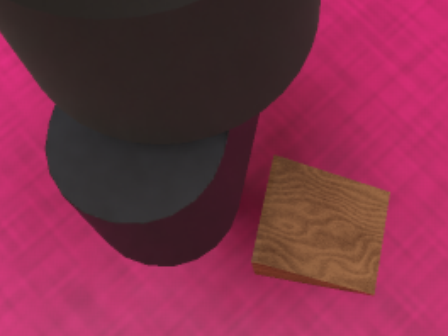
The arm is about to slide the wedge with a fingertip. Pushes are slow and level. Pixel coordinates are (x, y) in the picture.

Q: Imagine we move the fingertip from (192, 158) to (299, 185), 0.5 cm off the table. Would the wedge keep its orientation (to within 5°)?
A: No
